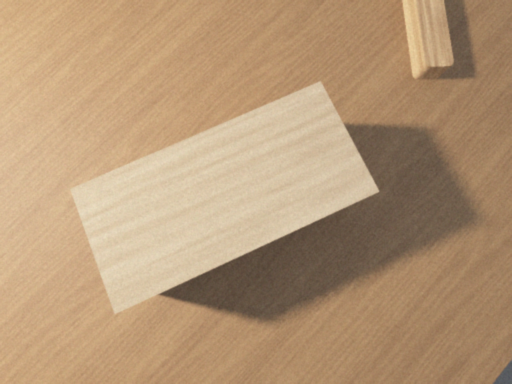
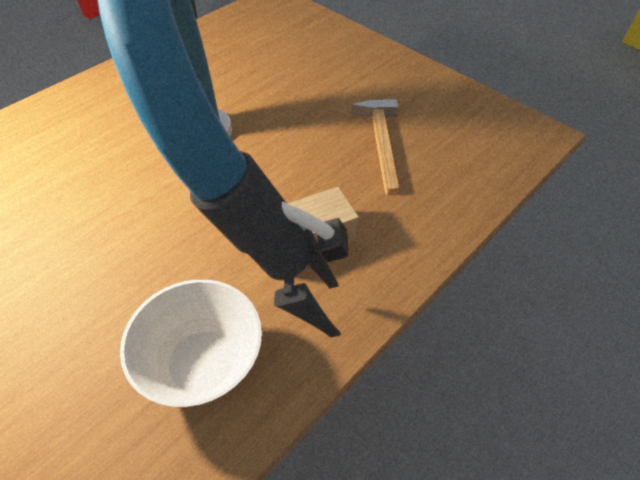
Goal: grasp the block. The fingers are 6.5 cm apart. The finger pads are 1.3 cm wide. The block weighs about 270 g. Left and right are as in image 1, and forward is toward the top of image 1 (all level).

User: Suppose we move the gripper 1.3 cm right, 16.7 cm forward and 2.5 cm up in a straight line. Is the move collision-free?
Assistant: No
